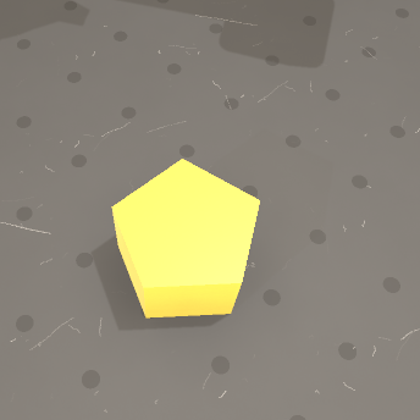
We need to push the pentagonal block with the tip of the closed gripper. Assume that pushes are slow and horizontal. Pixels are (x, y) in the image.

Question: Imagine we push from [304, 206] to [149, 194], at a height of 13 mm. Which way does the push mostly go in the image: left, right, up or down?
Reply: left

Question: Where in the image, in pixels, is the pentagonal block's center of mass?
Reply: [186, 245]

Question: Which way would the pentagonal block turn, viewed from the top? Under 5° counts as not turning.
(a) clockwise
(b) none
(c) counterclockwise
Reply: c
